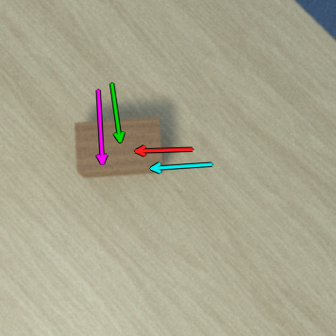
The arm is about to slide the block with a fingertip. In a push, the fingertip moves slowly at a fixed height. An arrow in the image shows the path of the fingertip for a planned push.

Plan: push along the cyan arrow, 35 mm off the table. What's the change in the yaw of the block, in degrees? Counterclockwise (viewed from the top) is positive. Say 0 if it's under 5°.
-15
